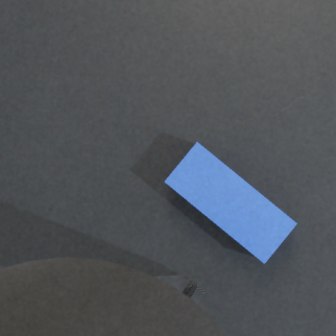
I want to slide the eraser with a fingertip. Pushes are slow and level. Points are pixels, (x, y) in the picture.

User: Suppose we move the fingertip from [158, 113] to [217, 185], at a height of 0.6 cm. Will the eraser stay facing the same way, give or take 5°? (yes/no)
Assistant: yes
